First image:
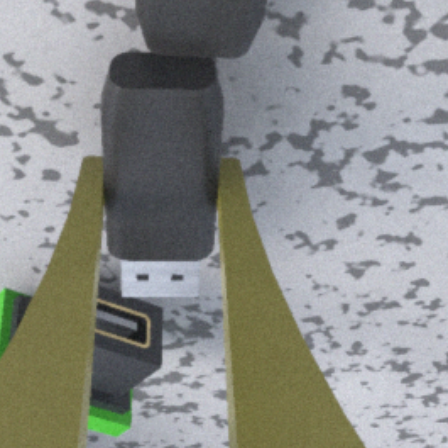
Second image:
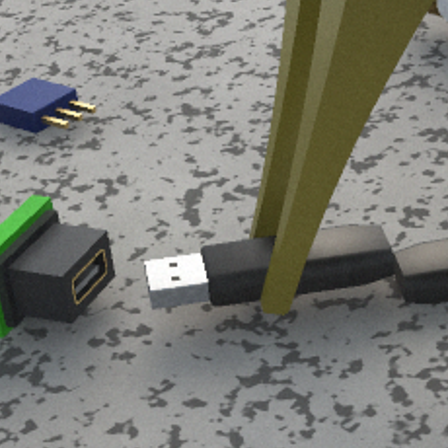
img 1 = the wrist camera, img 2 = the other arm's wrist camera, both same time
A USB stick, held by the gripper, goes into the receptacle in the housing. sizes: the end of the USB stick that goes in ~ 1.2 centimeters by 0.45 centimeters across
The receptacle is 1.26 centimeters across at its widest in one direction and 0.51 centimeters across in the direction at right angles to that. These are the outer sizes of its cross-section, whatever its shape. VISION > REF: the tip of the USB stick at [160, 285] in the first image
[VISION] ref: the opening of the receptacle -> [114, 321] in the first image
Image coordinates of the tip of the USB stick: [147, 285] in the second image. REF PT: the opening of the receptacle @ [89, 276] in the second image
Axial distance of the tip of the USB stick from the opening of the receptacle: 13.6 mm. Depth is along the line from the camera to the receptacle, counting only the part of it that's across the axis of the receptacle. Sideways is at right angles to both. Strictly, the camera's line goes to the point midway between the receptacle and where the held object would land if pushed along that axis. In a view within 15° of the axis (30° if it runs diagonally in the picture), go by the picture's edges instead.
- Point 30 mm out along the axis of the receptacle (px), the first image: [220, 237]
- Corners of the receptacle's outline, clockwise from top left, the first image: [82, 296], [147, 318], [146, 345], [80, 324]
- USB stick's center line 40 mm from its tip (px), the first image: [162, 118]
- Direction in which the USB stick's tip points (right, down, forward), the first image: [-0.05, 0.63, 0.78]
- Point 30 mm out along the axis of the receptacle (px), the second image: [220, 296]
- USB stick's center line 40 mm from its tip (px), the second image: [342, 256]
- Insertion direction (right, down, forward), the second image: [-0.89, -0.15, 0.44]
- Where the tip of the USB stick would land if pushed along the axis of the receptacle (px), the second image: [89, 276]
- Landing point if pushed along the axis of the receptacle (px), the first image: [114, 321]

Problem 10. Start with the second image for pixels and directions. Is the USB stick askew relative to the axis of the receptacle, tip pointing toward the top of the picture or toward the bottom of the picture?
Down

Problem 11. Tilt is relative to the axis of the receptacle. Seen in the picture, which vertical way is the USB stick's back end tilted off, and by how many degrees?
Up, 17°

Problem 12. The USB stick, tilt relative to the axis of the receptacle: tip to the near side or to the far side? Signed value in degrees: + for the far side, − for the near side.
-29
